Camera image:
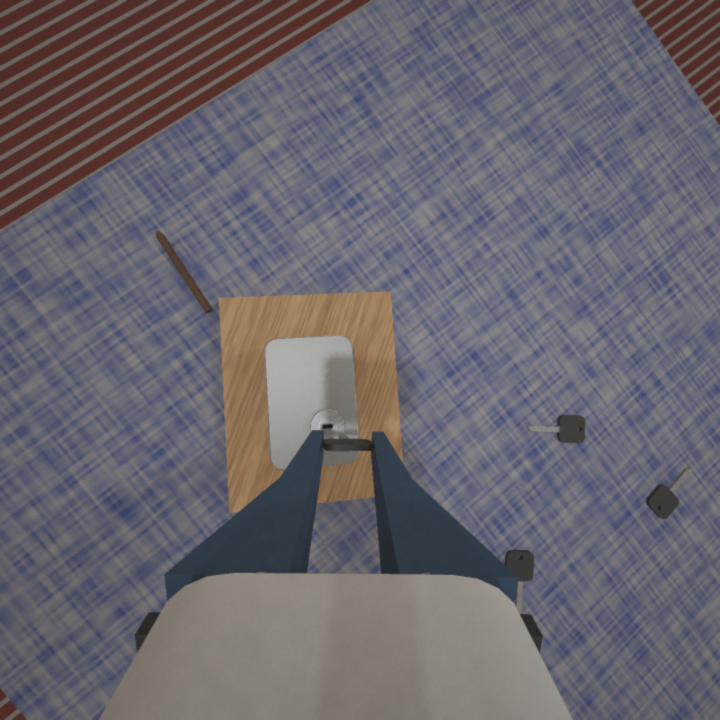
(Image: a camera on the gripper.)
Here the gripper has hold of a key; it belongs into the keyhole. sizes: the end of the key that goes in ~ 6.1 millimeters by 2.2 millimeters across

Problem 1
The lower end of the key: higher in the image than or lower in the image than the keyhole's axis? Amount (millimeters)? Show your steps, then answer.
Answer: Tip at (340, 436), keyhole at (327, 426)
Gap along the axis ≈ 6.4 mm
Pushed straight in, it lands at (339, 434)
Its miss has a component of 8.2 px toward the bottom of the picture
Scale that way ≈ 1.59 px/mm
Offset = 8.2 / 1.59 = 5.2 mm
Final answer: lower, 5.2 mm
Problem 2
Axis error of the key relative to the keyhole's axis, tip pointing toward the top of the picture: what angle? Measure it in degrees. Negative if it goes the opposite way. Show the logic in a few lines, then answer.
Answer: Tip at (340, 436)
50 mm back along its center line: (350, 447)
If it were straight, that would be at (346, 454)
The difference has a component of 7.4 px toward the top of the picture
At about 2.14 px/mm, that's 7.4 / 2.14 = 3.5 mm
Its back end leans asin(3.5 / 50) = 4° that way, so its tip points toward the bottom of the picture
Final answer: -4
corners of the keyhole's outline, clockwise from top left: (322, 424), (332, 423), (332, 428), (322, 429)
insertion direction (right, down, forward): [-0.11, 0.05, 0.99]
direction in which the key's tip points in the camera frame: [-0.15, 0.12, 0.98]
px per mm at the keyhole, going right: 1.6
